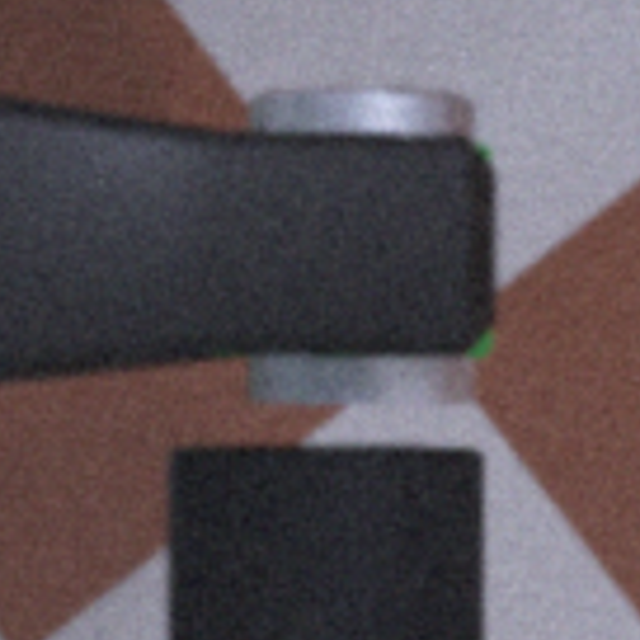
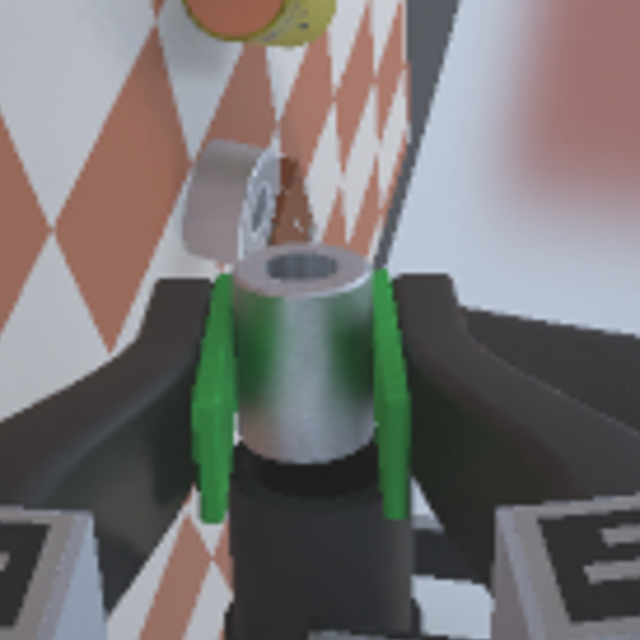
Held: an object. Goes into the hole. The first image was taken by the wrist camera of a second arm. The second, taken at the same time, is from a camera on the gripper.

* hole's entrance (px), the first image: [327, 448]
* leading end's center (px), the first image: [360, 403]
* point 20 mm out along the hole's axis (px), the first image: [329, 168]
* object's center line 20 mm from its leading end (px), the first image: [362, 125]
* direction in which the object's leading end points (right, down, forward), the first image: [-0.01, 1.00, 0.00]
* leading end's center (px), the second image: [306, 428]
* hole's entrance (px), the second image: [318, 460]
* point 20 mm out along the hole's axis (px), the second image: [314, 315]
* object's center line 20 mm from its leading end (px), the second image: [301, 282]
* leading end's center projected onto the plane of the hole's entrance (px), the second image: [306, 450]
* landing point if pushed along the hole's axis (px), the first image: [360, 447]
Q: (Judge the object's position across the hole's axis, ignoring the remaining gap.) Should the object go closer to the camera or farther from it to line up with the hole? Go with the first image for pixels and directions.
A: Closer
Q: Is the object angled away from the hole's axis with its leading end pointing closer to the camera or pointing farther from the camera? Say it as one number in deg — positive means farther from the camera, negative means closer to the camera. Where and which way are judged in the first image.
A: 0
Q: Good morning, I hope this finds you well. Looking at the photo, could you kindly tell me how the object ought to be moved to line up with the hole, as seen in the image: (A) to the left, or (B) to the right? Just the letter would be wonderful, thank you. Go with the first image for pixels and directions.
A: A
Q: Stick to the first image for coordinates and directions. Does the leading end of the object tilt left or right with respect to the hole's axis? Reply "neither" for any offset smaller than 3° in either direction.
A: neither
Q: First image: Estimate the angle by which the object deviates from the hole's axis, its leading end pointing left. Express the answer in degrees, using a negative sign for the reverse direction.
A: 0
